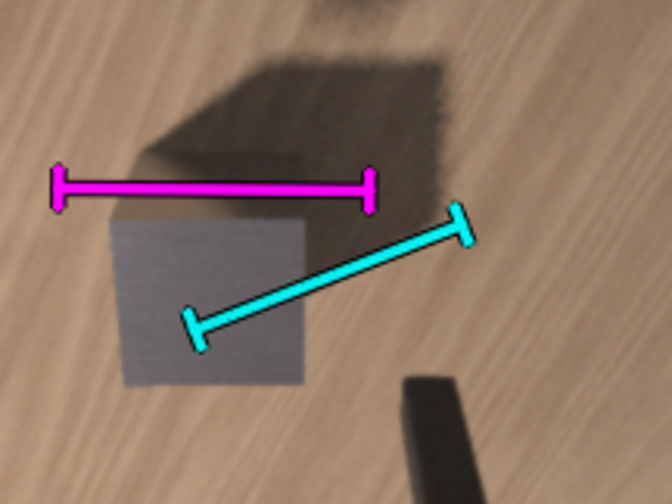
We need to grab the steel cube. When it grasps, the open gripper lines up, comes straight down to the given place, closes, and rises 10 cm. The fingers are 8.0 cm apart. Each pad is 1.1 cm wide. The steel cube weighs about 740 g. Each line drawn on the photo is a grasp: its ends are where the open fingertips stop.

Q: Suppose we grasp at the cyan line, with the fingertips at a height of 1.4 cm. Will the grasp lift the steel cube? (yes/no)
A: no
